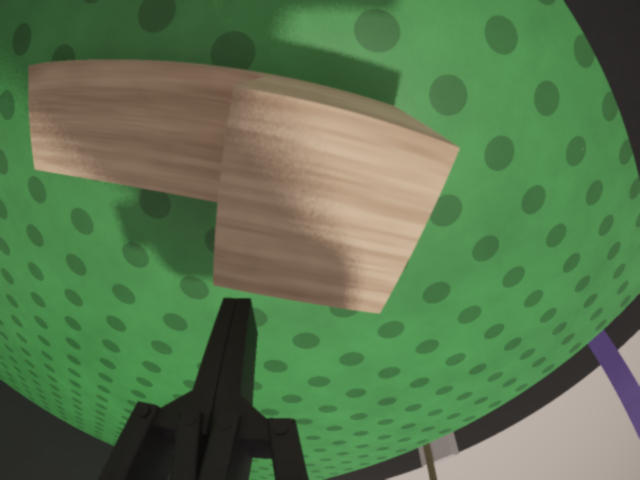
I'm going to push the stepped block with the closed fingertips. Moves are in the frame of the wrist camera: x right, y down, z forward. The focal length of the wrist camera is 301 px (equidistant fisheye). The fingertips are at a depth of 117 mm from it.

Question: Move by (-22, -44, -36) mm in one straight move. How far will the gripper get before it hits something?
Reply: All the way
